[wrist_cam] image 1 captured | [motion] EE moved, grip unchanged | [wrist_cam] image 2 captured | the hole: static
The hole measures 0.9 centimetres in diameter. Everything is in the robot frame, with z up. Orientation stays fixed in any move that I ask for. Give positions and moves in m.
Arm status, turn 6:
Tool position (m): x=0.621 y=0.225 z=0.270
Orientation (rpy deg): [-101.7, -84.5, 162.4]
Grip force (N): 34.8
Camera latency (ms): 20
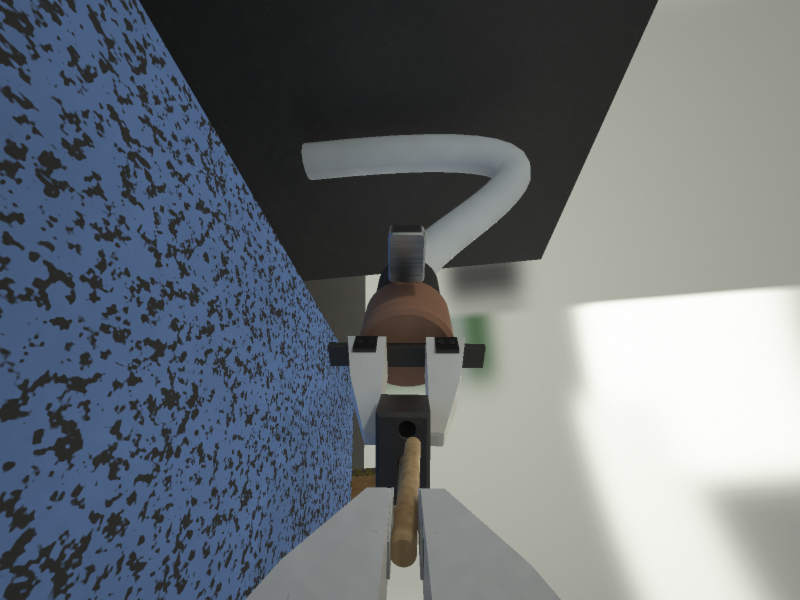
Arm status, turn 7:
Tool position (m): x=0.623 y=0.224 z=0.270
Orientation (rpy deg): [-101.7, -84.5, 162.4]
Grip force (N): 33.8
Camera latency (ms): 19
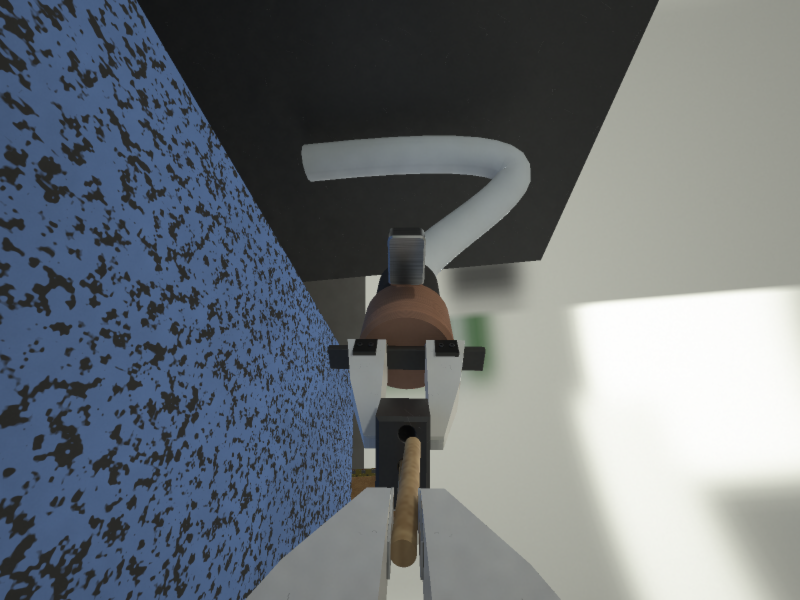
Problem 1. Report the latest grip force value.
33.8 N
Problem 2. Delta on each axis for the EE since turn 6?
x=0.002 y=-0.001 z=0.000
